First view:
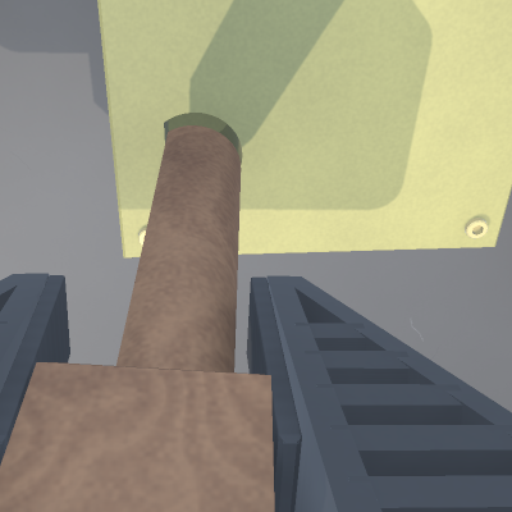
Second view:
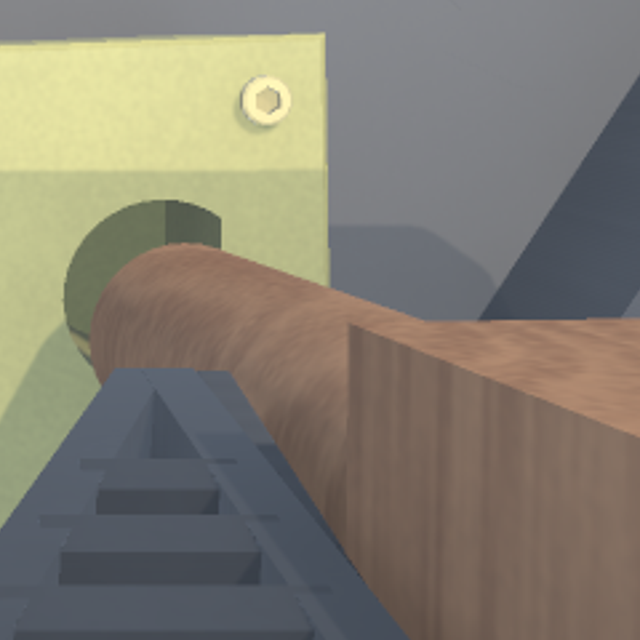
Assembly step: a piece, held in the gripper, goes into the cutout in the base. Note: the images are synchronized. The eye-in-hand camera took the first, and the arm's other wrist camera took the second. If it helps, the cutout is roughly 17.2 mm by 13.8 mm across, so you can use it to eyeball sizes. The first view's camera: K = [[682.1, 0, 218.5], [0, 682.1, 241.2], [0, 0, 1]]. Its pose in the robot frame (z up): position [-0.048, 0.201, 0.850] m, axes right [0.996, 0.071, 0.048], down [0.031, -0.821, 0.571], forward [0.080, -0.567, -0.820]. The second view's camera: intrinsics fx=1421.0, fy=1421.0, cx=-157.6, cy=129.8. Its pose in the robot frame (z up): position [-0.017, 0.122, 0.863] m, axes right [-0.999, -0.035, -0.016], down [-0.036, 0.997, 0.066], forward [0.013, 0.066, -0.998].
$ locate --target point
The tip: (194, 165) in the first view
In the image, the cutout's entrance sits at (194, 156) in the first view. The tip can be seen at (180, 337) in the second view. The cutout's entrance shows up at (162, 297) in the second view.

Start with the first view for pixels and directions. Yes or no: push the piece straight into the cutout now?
No. Tilt the piece's back end 5° right, pivoting on its tip. Twist it 2° counterclockwise, as seen from its back end. Move the piece 2.0 mm away from the camera. Then guide it straight in.
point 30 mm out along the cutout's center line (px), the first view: (198, 254)
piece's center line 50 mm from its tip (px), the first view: (163, 391)
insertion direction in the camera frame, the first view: [-0.05, -0.57, 0.82]
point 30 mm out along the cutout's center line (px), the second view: (257, 381)
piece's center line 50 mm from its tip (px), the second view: (509, 526)
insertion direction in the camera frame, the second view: [0.02, -0.07, 1.00]
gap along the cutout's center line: 6.8 mm
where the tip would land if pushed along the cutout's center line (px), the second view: (163, 320)
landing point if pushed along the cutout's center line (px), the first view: (194, 146)
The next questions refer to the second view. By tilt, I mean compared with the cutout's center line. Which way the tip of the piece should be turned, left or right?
It should be turned to the right.
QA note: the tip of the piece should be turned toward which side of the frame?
Right
